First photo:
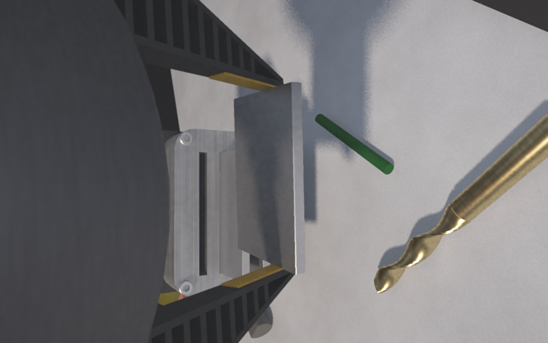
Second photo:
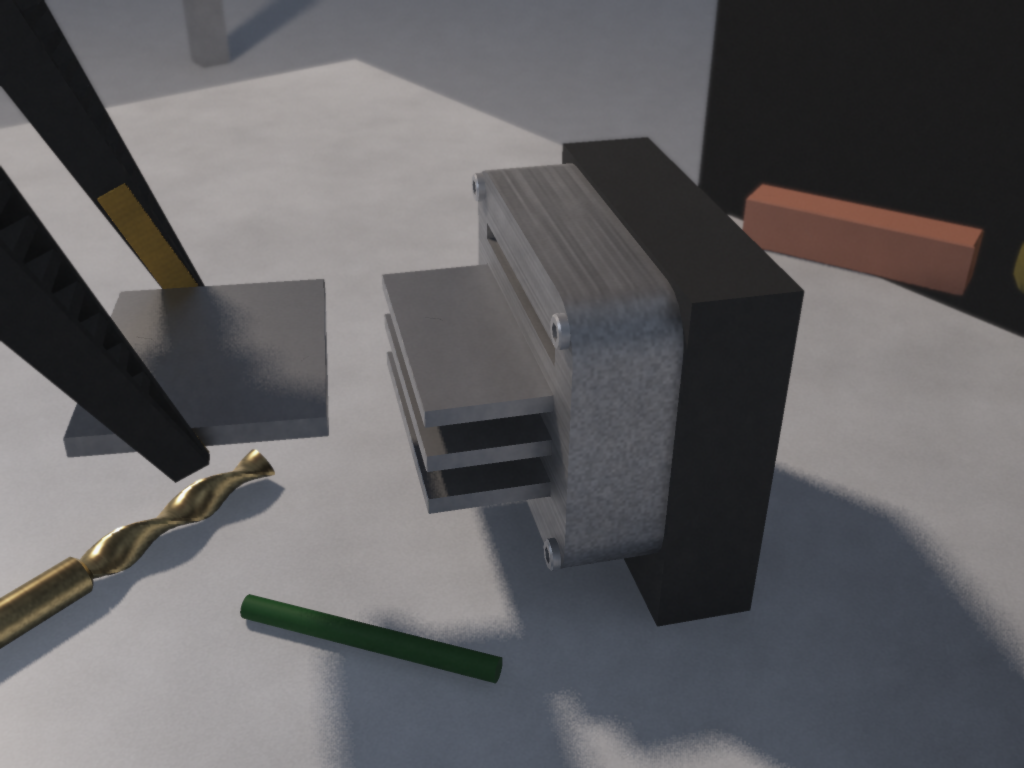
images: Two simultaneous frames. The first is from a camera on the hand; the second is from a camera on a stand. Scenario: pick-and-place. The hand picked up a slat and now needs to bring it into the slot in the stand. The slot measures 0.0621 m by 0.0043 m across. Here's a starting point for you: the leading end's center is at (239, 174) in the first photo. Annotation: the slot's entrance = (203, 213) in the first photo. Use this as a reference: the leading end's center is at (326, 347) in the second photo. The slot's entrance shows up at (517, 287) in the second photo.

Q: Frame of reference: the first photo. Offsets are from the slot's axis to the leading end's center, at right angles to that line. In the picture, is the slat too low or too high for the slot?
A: It's too high in the picture.
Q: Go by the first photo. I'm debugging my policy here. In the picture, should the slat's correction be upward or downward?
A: Downward
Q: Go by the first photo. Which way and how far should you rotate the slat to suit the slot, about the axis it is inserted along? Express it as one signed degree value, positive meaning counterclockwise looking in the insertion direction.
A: -4°
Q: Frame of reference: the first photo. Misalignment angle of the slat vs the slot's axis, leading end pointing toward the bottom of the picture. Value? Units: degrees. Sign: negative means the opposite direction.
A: -4
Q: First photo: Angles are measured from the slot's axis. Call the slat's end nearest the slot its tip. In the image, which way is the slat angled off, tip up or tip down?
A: Tip up
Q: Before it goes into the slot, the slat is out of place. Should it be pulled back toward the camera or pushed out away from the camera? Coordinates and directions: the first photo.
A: Pushed out
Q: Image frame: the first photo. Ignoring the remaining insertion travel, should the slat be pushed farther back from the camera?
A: Yes.
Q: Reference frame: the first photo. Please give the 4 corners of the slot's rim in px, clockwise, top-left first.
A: (199, 151), (207, 152), (207, 274), (199, 275)
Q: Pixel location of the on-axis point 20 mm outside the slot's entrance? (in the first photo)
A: (218, 215)
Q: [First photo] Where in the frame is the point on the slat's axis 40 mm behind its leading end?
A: (292, 178)
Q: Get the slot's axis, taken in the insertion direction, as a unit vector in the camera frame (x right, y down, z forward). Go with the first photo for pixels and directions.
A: [-0.51, 0.05, 0.86]
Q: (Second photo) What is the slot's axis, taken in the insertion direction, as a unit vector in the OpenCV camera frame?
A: [0.97, -0.12, 0.20]
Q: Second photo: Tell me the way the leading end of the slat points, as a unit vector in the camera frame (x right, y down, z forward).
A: [0.99, -0.08, 0.14]
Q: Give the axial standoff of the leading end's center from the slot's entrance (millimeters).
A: 43.3 mm
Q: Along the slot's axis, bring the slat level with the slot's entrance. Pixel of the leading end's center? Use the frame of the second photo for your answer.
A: (538, 324)
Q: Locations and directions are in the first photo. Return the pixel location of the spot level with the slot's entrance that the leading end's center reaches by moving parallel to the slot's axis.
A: (202, 177)
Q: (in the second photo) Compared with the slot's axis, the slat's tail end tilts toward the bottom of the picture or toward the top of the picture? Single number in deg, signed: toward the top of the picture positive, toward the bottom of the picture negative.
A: 2
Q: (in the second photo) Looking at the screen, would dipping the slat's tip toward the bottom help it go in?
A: No
